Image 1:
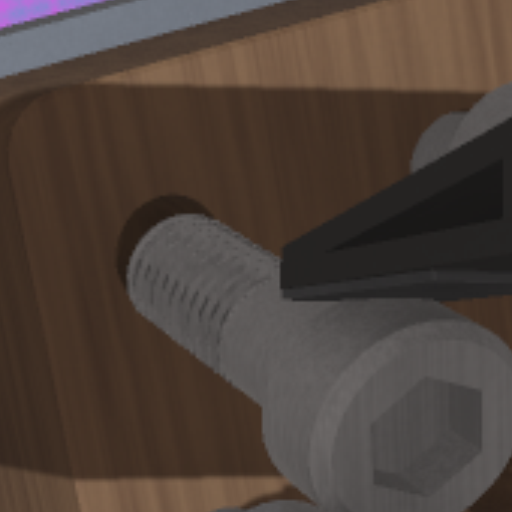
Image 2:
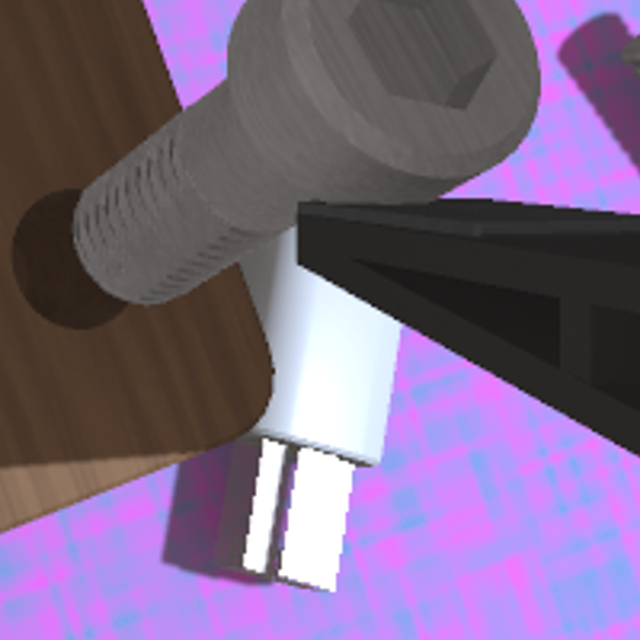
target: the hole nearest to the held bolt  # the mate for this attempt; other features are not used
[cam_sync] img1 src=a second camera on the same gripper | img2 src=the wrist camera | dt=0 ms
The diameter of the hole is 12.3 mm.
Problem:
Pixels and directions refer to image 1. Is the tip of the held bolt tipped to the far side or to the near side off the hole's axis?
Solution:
Near side
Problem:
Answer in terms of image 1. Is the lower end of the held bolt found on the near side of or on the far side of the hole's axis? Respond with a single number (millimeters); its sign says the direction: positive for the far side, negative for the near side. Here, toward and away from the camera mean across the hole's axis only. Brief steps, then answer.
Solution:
Image 1: tip at (179, 268), hole at (169, 253)
Image 2: tip at (134, 240), hole at (76, 258)
Let g be the gap along the axis, d the offset away from image 1's camera, and s the offset downward in image 1
s ≈ 1.3 mm
In image 1 it looks 1.2 mm out along the axis: 0.47 g + 0.88 d - 0.01 s = 1.2
In image 2 it looks 5.0 mm out along the axis: 0.44 g - 0.86 d + 0.25 s = 5.0
Solving: g = 6.5 mm, d = -2.1 mm
Answer: -2.1
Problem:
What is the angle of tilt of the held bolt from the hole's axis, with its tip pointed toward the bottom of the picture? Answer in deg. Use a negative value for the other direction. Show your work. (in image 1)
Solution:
Tip at (179, 268)
30 mm back along its center line: (339, 377)
If it were straight, that would be at (351, 300)
The difference has a component of 78.3 px toward the bottom of the picture
At about 11.99 px/mm, that's 78.3 / 11.99 = 6.5 mm
Its rear end leans asin(6.5 / 30) = 13° that way, so its tip points toward the top of the picture
Answer: -13
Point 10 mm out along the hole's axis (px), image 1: (217, 261)
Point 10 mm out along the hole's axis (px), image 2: (130, 248)
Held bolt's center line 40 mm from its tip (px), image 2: (399, 53)
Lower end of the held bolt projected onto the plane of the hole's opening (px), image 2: (99, 246)
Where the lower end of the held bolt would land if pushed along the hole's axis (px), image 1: (149, 262)
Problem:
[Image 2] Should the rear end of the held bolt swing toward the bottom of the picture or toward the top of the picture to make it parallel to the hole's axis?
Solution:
Down
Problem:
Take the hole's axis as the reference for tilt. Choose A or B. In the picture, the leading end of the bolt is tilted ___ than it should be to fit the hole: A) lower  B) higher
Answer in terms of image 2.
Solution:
A
